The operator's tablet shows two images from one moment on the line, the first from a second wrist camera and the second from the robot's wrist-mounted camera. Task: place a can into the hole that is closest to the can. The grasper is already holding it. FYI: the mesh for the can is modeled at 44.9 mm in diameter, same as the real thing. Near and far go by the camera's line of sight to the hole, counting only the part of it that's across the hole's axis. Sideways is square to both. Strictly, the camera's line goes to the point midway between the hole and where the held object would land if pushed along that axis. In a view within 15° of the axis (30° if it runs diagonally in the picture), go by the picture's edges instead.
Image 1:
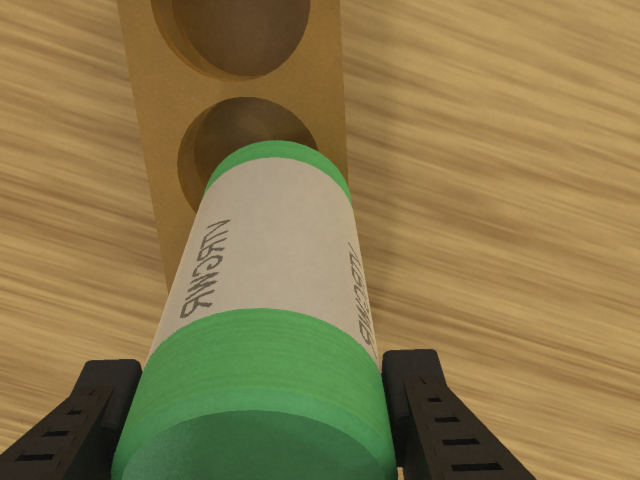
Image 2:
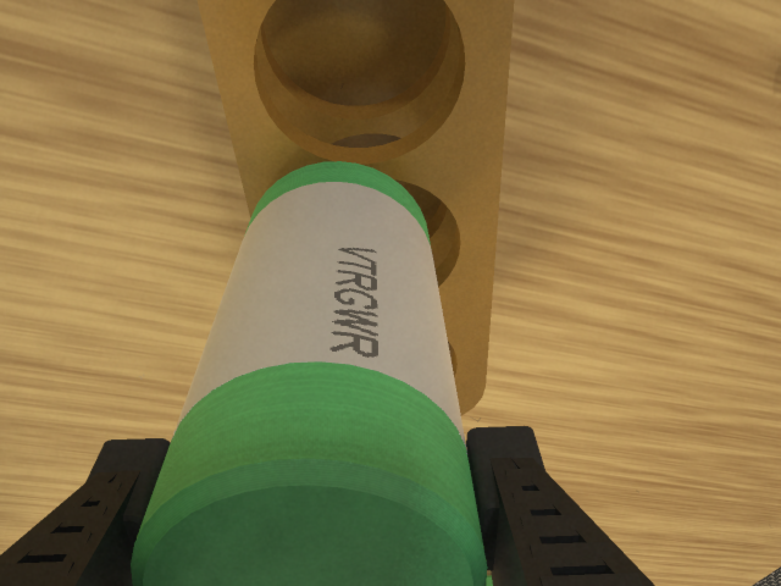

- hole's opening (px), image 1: (249, 171)
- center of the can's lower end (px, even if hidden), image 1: (278, 207)
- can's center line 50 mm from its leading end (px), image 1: (270, 309)
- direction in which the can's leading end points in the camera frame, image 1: [-0.03, -0.52, 0.85]
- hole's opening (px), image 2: (376, 250)
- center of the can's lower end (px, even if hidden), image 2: (339, 244)
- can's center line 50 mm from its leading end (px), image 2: (329, 368)
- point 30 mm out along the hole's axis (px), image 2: (384, 331)
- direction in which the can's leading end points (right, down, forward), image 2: [-0.03, -0.52, 0.85]
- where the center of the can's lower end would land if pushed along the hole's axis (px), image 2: (338, 224)
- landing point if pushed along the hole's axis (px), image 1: (280, 199)
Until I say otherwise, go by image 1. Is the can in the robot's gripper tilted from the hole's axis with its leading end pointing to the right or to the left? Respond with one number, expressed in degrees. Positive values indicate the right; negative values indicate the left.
-7.6
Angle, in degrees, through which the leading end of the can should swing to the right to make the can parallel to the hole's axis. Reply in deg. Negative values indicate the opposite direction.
7.6
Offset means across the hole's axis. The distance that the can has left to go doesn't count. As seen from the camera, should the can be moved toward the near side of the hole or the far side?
near
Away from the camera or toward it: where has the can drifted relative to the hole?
Away from it
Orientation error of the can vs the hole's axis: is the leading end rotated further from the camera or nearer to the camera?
nearer
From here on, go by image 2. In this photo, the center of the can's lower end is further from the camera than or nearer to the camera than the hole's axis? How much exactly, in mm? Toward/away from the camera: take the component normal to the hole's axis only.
nearer, 9.6 mm
